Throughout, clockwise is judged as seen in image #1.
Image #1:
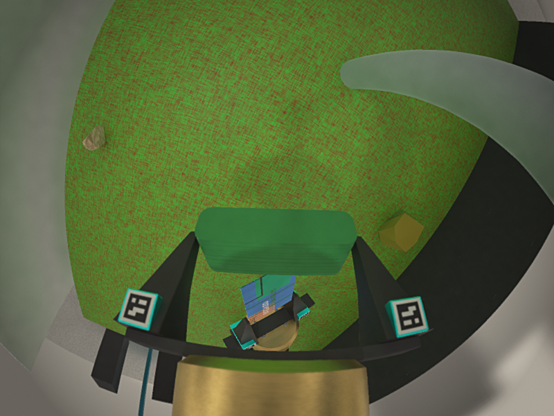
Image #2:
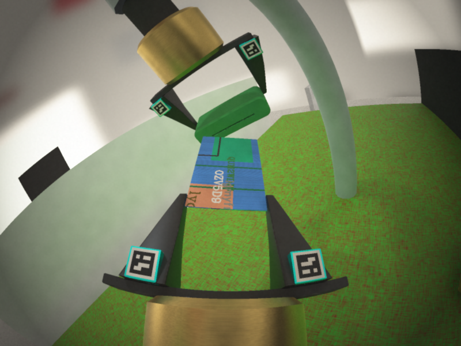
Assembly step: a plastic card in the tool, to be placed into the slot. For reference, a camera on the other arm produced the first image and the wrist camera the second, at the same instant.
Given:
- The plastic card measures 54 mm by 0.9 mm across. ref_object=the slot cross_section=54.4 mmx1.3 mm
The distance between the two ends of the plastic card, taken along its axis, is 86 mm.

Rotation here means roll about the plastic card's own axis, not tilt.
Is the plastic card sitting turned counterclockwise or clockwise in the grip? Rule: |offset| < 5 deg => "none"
none
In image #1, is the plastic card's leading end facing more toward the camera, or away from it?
toward
